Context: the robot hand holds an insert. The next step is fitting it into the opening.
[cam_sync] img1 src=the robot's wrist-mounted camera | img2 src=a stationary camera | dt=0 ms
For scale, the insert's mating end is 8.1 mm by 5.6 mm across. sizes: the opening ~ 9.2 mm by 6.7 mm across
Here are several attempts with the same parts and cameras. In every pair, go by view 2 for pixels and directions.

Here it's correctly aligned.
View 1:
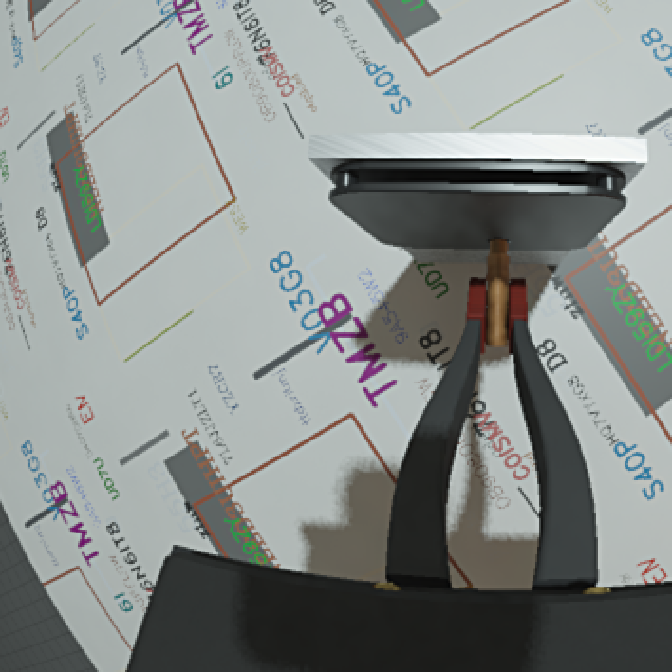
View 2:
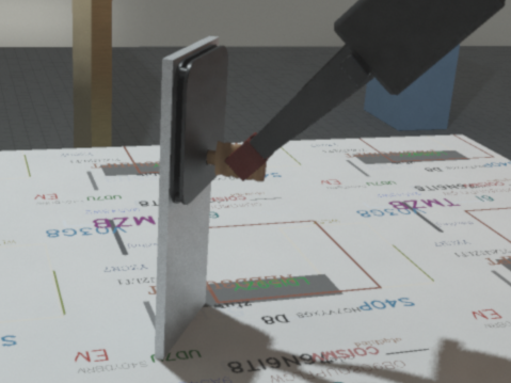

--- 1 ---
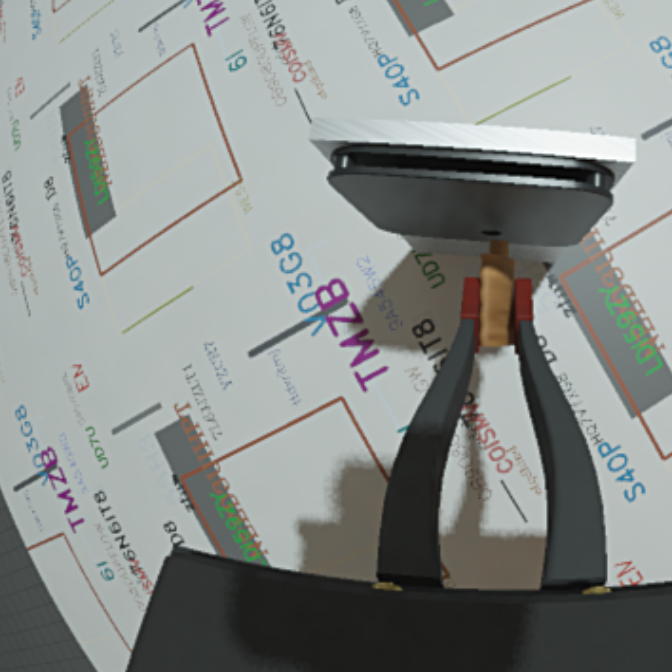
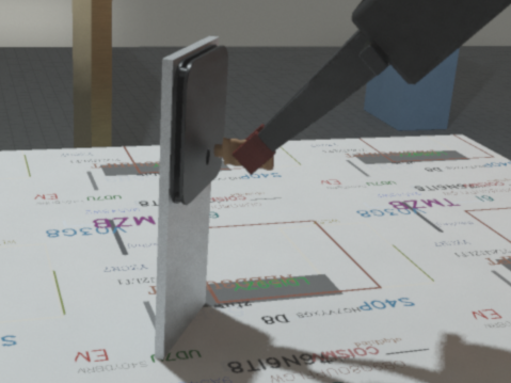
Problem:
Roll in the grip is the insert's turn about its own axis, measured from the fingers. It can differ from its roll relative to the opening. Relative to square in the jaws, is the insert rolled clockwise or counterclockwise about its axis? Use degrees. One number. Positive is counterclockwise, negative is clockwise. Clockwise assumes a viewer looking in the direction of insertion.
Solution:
26.6
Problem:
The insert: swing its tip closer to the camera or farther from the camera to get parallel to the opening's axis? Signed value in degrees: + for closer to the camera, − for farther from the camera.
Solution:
-3.3
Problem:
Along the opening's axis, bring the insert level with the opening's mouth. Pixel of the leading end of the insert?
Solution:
(209, 149)
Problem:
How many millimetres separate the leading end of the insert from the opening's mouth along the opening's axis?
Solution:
3.2 mm
